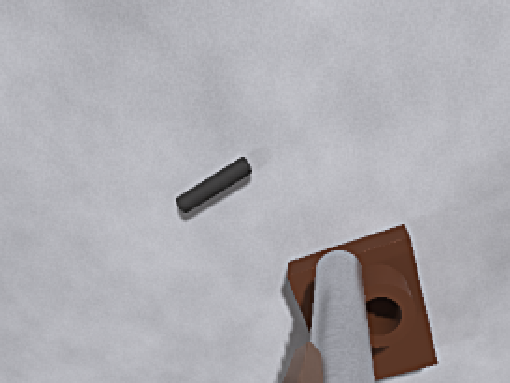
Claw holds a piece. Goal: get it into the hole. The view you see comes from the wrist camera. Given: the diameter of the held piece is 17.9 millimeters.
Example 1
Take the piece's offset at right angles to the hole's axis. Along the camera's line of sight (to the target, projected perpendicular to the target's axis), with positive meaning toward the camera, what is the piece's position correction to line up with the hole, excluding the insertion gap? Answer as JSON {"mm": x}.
{"mm": -24}
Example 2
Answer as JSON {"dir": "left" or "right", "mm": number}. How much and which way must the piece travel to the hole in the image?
{"dir": "right", "mm": 13}
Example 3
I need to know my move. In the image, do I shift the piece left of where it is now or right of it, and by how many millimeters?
Right of it, 13 mm
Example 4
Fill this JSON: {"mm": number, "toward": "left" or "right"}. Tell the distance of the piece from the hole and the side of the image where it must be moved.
{"mm": 13, "toward": "right"}
